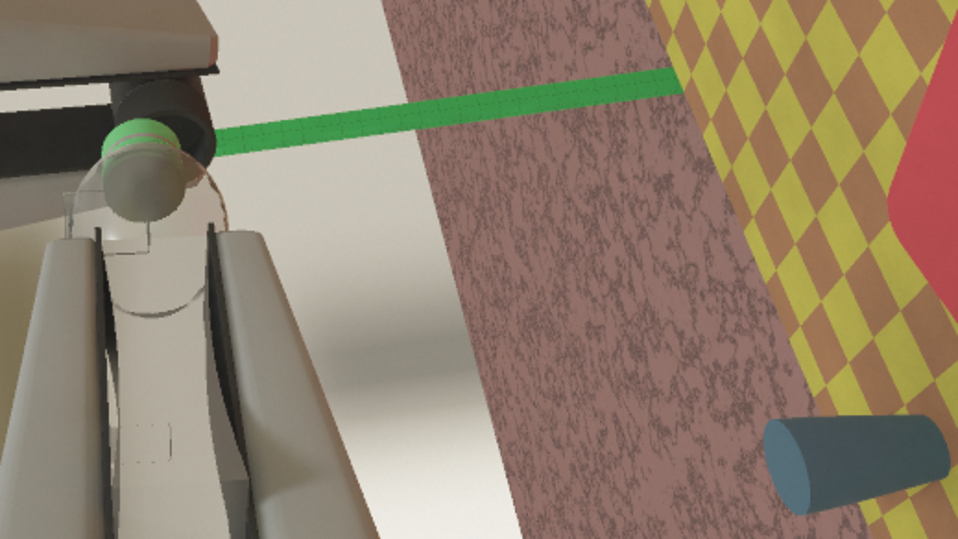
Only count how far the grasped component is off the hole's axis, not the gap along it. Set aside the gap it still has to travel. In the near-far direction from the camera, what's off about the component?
It's too near the camera.
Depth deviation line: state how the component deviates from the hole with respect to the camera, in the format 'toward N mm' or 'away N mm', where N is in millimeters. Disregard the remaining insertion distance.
toward 2.3 mm
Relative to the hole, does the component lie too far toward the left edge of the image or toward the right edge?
It lies too far toward the left edge.
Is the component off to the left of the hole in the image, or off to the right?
It's off to the left.
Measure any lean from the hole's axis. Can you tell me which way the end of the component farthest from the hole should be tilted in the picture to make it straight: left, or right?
Right
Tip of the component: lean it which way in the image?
Left
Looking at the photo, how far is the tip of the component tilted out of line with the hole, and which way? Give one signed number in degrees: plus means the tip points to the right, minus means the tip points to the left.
2°
